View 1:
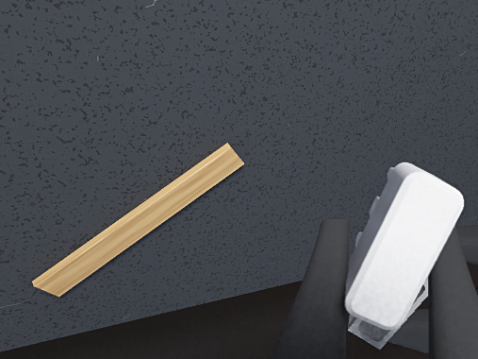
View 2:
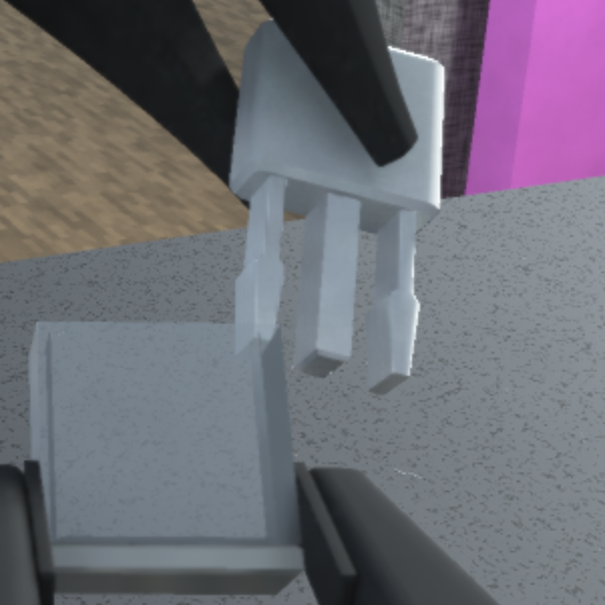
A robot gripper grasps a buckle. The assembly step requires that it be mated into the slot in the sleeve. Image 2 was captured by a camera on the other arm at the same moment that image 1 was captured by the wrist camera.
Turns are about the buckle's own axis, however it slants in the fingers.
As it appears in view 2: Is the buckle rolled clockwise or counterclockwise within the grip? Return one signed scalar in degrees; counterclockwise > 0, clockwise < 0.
26

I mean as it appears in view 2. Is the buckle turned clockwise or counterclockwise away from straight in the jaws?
counterclockwise
